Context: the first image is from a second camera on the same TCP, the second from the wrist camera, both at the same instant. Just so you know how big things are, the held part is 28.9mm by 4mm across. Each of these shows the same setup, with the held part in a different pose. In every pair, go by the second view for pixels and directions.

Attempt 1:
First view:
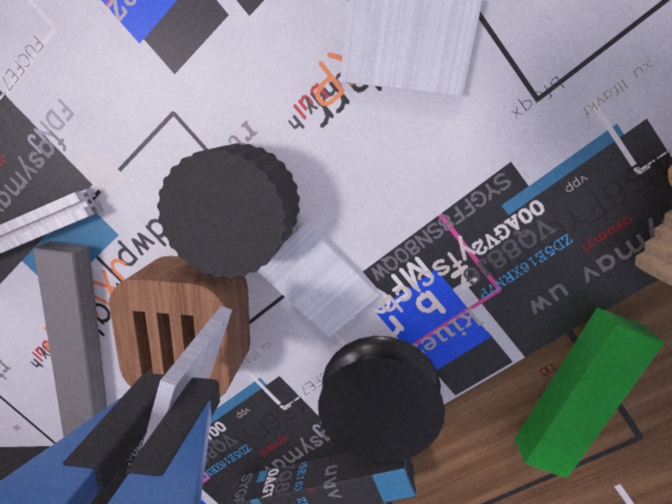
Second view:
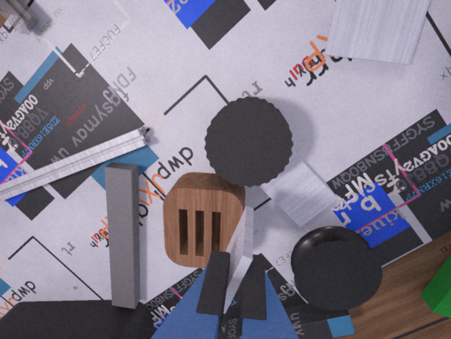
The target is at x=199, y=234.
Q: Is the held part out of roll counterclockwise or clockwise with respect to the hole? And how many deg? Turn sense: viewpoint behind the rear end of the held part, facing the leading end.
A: Clockwise, 19.1 deg
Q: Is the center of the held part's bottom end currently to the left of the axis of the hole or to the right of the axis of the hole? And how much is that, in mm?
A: Right, 20.7 mm
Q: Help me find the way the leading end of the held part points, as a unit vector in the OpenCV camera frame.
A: [0.10, -0.33, 0.94]

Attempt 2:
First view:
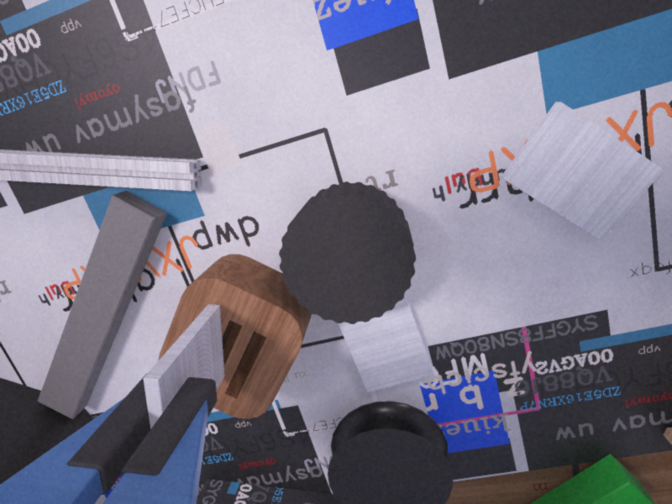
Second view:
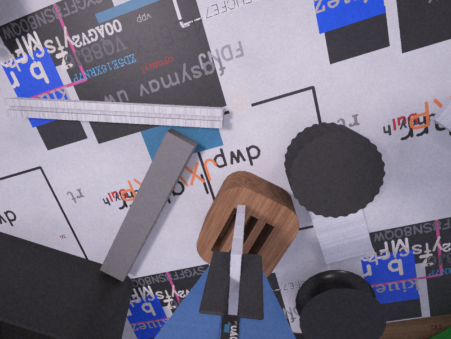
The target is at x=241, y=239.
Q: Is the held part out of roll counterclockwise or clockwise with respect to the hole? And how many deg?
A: Counterclockwise, 23.7 deg
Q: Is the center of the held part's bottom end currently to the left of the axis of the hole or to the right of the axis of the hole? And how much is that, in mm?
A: Left, 1.2 mm
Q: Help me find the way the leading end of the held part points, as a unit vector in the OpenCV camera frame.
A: [0.10, -0.33, 0.94]

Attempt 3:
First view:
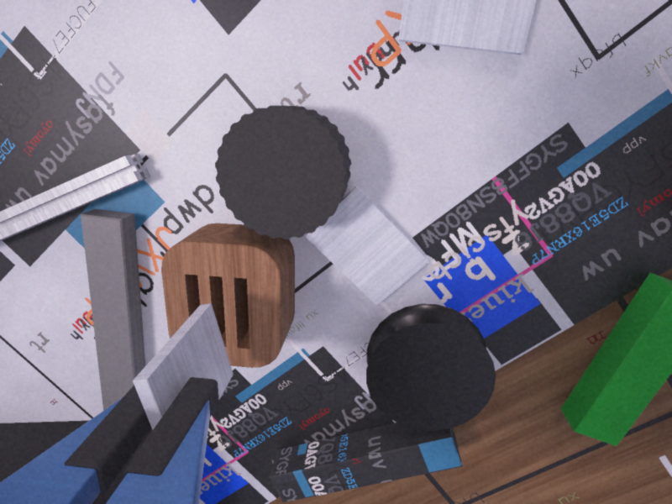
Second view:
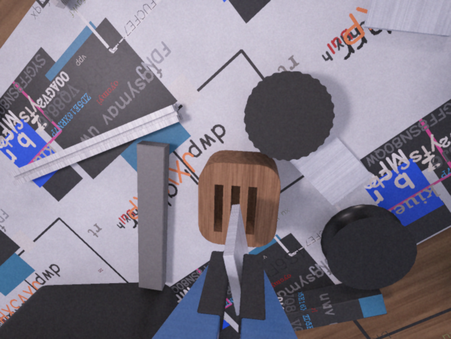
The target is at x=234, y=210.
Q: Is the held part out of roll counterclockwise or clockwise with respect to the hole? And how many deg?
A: Counterclockwise, 12.4 deg
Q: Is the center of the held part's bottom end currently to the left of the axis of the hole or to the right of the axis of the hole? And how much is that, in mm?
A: Right, 4.5 mm
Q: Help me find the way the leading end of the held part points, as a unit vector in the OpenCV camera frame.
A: [0.10, -0.34, 0.94]

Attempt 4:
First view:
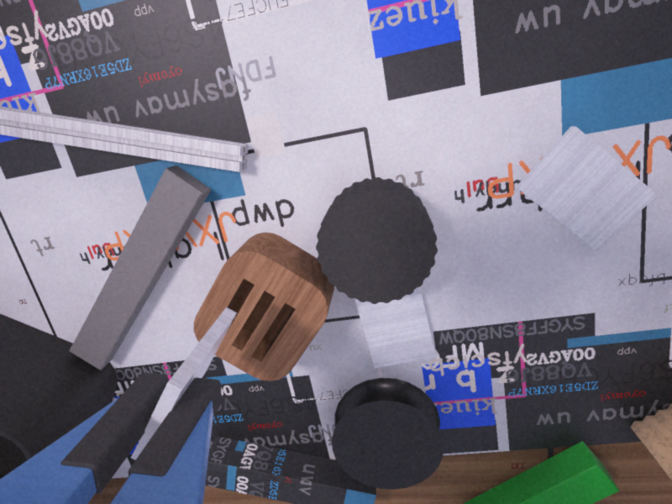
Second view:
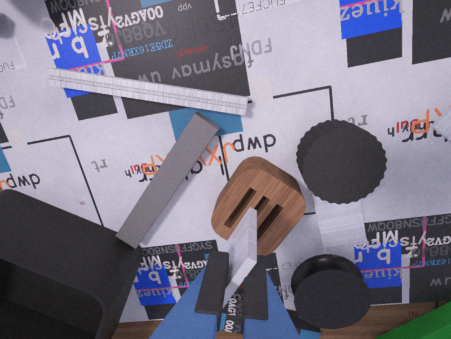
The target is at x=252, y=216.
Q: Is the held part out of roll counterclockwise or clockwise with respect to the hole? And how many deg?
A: Counterclockwise, 2.4 deg
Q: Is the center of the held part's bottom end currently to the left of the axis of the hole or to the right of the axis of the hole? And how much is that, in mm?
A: Left, 7.2 mm
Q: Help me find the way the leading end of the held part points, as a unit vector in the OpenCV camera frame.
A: [0.10, -0.33, 0.94]
